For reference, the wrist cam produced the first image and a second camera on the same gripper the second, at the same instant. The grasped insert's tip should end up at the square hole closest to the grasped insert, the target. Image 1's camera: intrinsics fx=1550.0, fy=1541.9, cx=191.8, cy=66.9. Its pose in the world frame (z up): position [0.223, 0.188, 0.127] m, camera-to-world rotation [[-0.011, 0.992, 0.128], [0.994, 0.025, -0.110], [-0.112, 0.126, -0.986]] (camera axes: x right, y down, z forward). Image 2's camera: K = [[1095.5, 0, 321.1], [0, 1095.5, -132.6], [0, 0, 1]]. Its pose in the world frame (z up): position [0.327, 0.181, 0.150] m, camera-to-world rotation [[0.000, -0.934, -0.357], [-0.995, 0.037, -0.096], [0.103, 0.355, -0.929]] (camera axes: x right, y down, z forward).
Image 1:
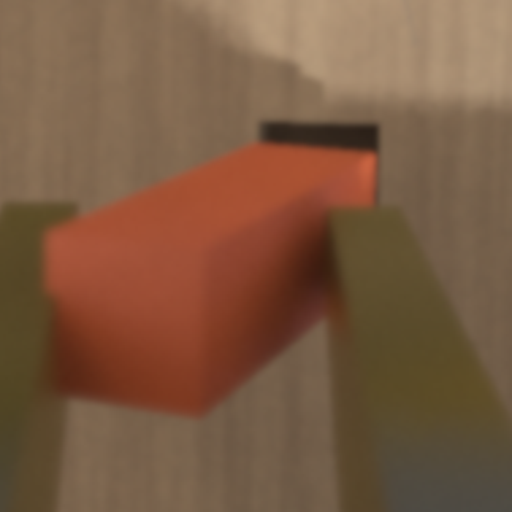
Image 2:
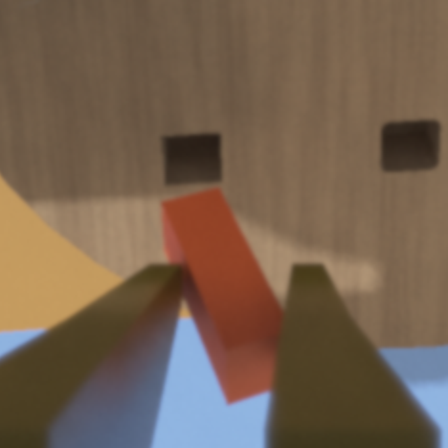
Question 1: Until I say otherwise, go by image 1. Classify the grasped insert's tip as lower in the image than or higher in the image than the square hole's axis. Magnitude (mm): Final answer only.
Higher, 0.6 mm

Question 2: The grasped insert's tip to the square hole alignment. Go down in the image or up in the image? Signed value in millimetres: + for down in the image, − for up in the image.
0.6

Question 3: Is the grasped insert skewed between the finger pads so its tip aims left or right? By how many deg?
Right, 23 deg

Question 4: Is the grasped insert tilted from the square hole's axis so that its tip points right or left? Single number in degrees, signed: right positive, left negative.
17
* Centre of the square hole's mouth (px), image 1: [317, 181]
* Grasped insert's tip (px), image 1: [312, 210]
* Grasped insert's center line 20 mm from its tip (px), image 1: [165, 298]
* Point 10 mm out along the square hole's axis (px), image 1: [312, 217]
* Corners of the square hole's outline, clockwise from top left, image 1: [259, 121], [379, 124], [376, 242], [257, 237]
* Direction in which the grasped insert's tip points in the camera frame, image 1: [0.39, -0.11, 0.91]
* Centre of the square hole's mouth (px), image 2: [192, 159]
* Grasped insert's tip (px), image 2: [191, 218]
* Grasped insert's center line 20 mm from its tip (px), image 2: [246, 337]
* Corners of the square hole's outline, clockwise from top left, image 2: [161, 136], [220, 133], [222, 182], [164, 185]
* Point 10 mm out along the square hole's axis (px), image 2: [191, 210]
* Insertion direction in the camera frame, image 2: [-0.10, -0.35, 0.93]
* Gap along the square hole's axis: 10.8 mm
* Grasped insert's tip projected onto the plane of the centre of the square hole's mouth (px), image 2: [192, 163]
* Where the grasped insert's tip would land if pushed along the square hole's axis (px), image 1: [318, 173]
